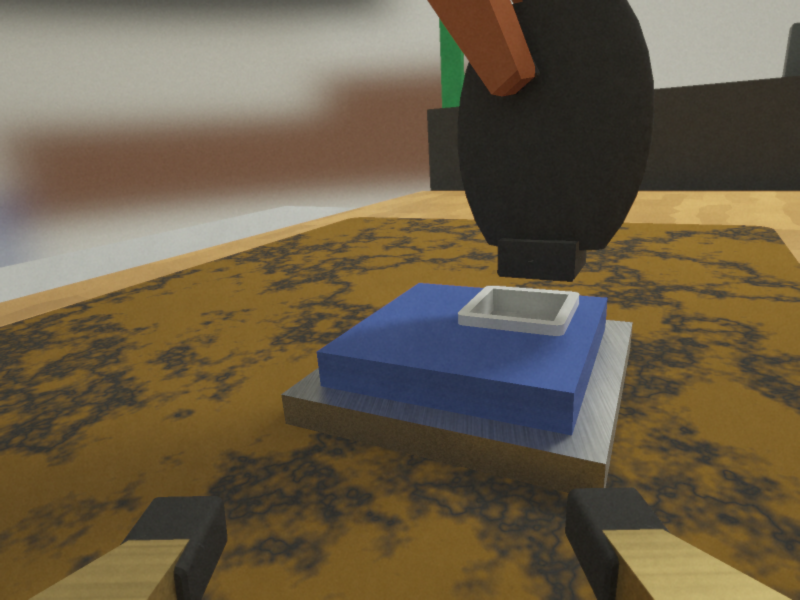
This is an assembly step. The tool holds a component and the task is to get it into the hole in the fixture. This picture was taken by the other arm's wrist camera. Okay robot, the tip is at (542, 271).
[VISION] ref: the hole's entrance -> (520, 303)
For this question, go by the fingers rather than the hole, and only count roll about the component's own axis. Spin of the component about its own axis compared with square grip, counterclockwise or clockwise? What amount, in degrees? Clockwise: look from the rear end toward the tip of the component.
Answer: 23° counterclockwise
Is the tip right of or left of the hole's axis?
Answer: Right
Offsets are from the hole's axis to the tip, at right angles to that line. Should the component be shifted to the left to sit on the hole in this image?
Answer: Yes
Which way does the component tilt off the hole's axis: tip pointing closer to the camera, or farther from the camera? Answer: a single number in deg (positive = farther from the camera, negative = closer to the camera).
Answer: -2
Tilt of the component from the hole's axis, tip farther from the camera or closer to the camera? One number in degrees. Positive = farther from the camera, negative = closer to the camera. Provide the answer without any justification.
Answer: -2
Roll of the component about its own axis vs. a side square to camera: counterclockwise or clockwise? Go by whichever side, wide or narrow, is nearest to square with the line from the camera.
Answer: Clockwise
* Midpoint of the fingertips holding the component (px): (553, 80)
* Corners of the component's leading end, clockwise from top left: (499, 276), (517, 262), (583, 266), (572, 282)
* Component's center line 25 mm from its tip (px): (545, 189)
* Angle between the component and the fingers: 29°
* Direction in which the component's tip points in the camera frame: [0.04, 0.96, 0.28]
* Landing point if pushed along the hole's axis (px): (541, 301)
